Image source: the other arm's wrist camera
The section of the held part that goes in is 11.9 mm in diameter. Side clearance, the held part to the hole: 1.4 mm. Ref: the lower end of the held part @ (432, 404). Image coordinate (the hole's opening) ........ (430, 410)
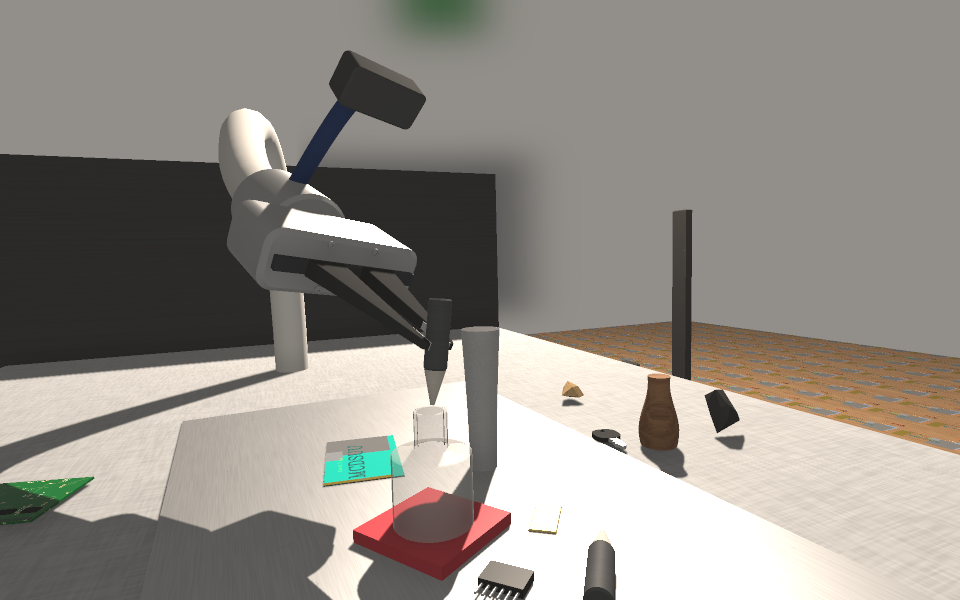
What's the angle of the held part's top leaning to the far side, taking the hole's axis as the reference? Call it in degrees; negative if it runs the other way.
6
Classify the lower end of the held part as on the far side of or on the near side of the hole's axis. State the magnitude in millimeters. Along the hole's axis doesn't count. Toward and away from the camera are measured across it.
1.0 mm to the far side
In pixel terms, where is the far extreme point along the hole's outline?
(430, 406)
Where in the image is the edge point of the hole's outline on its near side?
(430, 414)
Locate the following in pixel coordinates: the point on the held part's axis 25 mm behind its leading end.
(435, 358)
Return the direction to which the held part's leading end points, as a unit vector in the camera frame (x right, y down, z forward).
[-0.07, 1.00, -0.03]
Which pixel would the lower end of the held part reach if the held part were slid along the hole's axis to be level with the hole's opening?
(432, 409)
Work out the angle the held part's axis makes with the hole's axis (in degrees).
8
